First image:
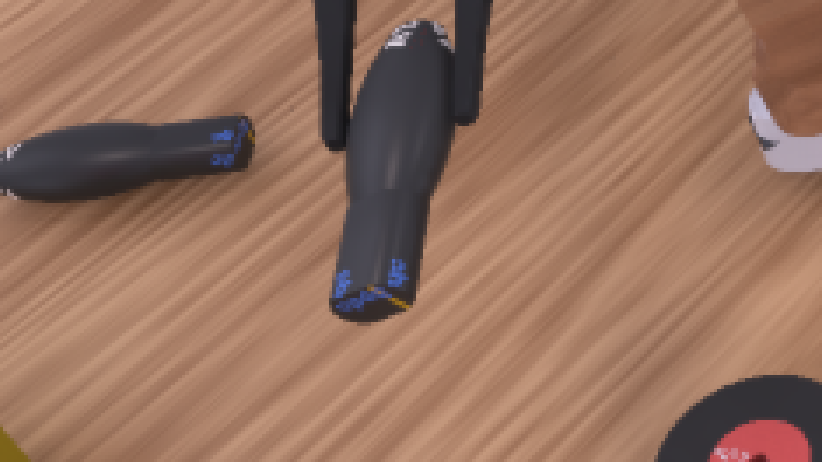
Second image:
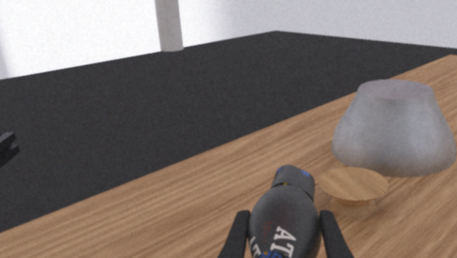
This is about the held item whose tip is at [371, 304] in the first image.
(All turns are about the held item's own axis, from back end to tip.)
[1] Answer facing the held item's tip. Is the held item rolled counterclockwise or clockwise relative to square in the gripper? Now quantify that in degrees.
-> 23.9° counterclockwise
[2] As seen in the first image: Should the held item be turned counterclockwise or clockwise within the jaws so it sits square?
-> clockwise
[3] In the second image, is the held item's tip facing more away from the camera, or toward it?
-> away
